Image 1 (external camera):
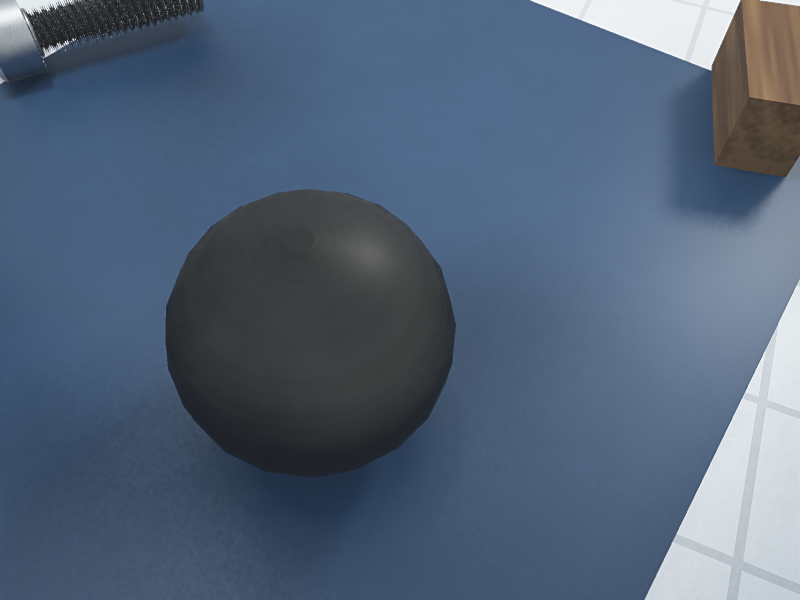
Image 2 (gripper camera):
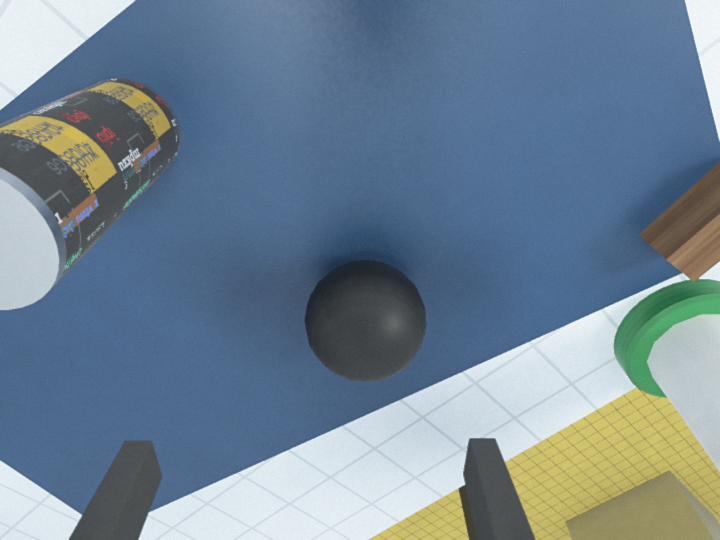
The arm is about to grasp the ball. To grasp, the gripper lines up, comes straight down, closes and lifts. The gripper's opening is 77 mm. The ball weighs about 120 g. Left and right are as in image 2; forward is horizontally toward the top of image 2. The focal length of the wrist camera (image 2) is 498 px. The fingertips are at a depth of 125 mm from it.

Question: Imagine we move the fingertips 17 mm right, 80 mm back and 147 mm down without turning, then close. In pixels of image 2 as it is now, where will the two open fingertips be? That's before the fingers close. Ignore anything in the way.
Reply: (299, 339) and (430, 339)

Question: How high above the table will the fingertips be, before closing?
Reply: 45 mm

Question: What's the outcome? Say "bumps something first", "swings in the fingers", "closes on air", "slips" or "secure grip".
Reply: secure grip
